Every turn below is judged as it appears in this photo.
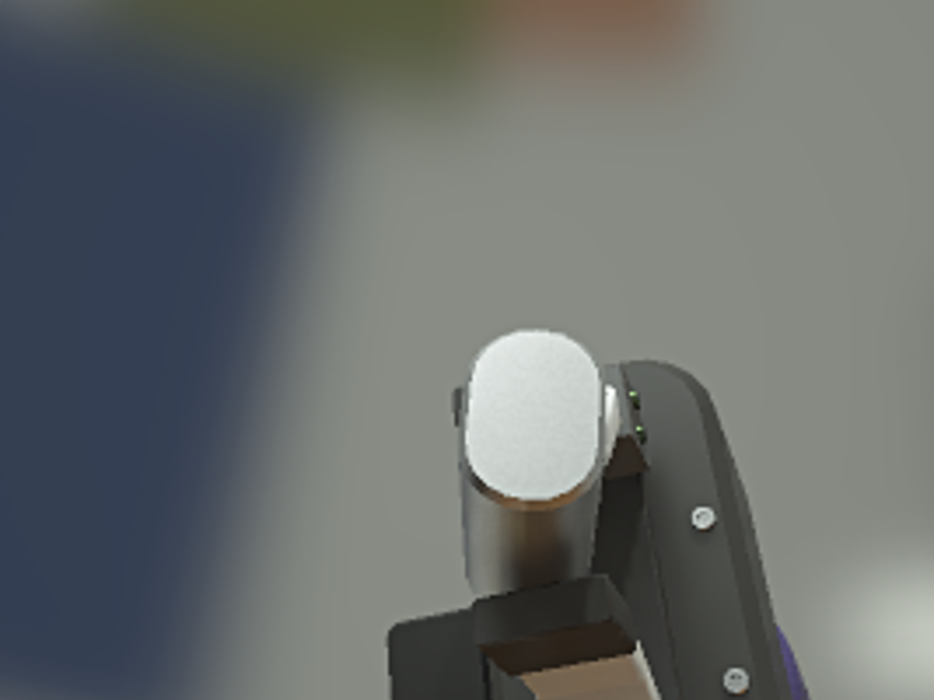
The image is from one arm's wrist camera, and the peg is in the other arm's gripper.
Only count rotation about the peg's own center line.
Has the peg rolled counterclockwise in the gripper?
No

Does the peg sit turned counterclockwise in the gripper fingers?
No

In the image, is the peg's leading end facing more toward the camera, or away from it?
Toward
